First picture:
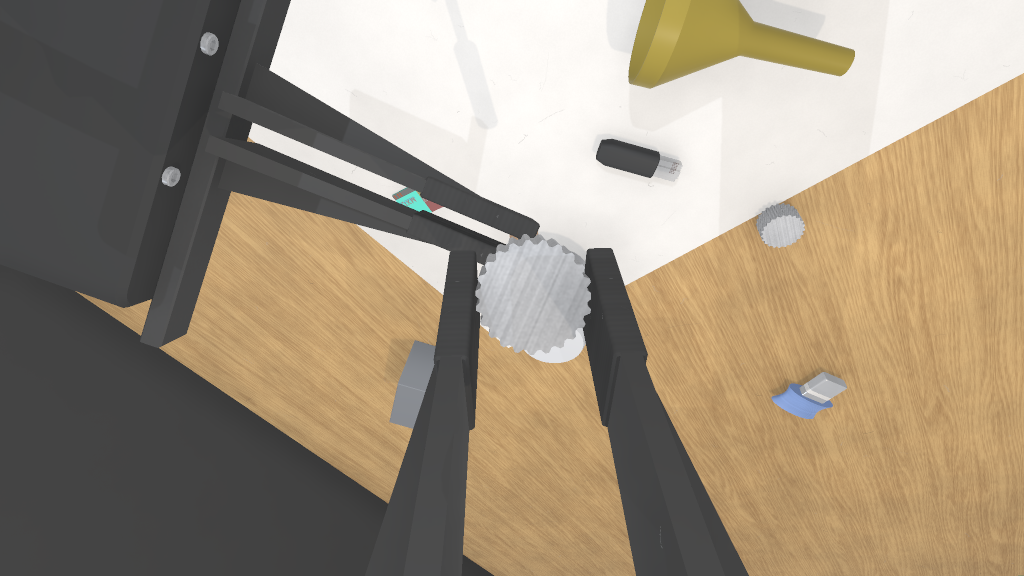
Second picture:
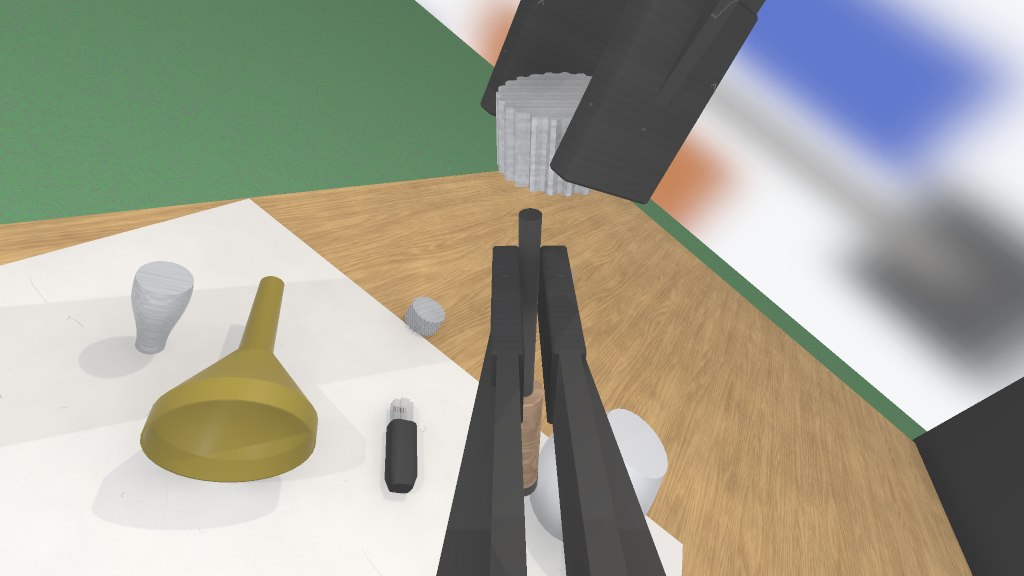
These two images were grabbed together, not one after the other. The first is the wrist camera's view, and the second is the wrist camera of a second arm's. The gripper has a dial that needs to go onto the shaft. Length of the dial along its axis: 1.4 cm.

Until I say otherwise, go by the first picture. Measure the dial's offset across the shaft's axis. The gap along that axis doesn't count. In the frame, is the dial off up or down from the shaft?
down
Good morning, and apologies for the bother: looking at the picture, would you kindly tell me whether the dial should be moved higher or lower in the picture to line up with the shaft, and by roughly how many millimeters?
Higher, by 6 mm
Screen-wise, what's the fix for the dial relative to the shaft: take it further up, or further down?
Take it further up on the screen.
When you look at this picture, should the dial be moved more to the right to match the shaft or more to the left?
right
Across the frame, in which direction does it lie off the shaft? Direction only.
left
